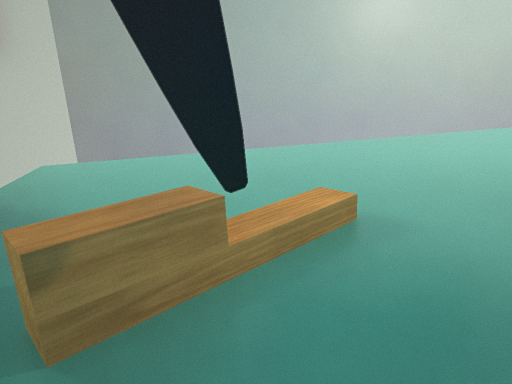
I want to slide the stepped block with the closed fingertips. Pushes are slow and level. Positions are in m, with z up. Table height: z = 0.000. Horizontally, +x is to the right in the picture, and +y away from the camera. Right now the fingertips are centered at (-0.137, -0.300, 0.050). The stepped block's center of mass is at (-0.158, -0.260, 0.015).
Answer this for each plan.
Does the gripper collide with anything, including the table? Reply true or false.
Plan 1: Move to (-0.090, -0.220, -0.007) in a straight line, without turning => true
